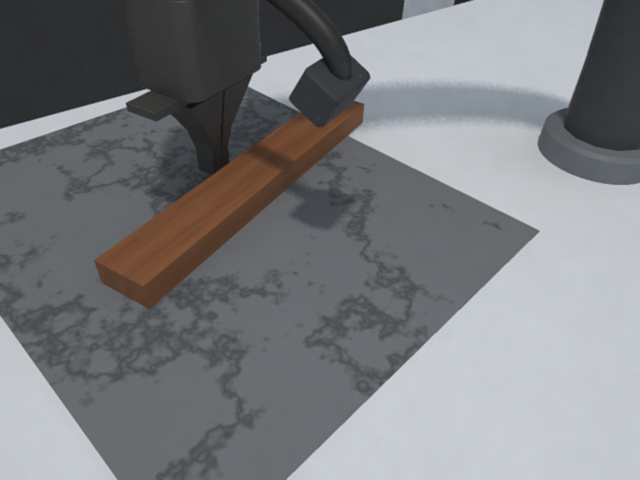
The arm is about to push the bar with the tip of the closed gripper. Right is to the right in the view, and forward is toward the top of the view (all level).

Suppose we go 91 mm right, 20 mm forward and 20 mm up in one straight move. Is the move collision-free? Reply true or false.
false
